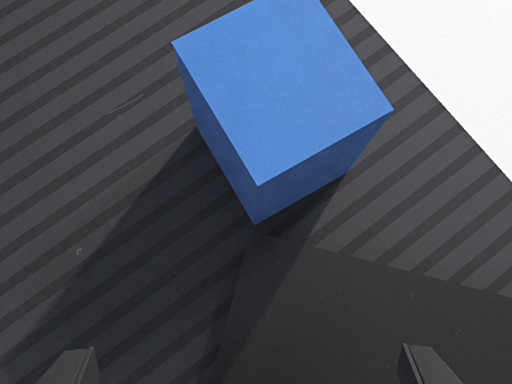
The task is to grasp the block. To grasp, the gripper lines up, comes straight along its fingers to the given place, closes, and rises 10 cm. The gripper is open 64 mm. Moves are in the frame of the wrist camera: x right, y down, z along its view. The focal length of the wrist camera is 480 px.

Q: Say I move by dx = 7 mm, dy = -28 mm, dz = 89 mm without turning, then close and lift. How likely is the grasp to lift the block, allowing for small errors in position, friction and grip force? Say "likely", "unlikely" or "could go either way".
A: unlikely

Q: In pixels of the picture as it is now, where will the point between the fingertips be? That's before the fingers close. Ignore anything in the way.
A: (269, 210)

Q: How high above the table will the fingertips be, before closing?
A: 12 mm

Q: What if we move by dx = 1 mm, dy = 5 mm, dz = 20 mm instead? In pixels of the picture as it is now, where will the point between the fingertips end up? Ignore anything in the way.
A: (253, 351)

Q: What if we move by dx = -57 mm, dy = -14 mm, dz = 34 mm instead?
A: (48, 267)

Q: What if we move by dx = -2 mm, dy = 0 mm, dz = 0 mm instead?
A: (238, 359)

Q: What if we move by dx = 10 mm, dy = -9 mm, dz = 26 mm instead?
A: (286, 293)

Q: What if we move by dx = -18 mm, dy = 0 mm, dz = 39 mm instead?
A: (190, 311)

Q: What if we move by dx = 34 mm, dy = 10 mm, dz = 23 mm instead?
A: (381, 368)
